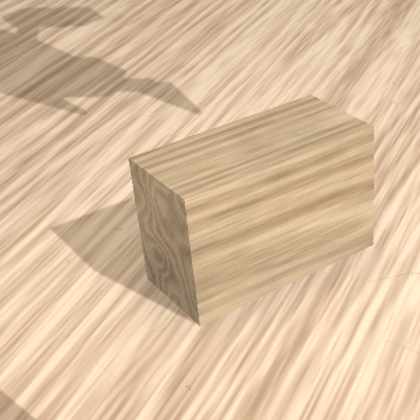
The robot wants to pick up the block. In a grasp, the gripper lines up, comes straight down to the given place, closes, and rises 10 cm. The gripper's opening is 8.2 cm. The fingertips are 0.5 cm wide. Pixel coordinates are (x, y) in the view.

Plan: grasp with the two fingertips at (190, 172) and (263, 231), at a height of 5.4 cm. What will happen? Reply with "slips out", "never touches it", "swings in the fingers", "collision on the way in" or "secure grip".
secure grip
